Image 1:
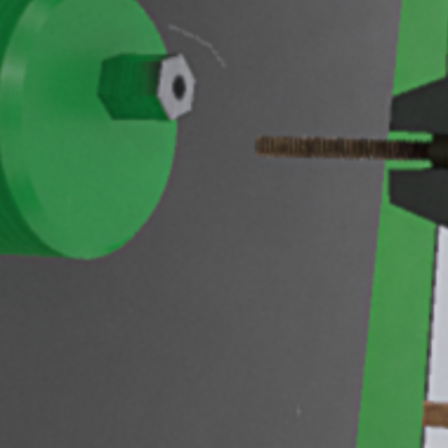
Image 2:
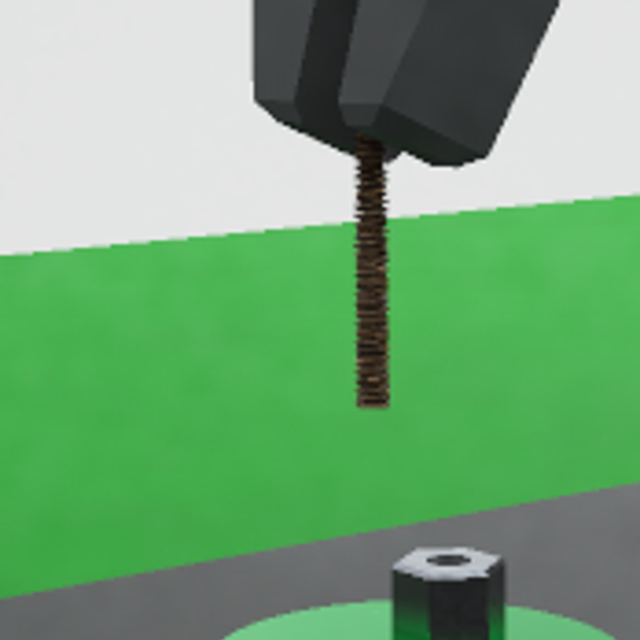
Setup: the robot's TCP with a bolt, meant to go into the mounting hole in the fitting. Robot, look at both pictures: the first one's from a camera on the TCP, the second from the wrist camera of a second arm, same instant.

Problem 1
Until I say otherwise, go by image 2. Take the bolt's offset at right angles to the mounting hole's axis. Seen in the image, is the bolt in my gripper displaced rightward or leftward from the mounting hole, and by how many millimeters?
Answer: Leftward, 6.1 mm

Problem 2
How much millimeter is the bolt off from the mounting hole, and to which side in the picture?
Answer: 6.1 mm to the left

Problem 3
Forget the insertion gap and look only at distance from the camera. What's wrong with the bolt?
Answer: Too far from the camera.

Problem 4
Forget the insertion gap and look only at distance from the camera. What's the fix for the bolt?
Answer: Move it toward the camera.
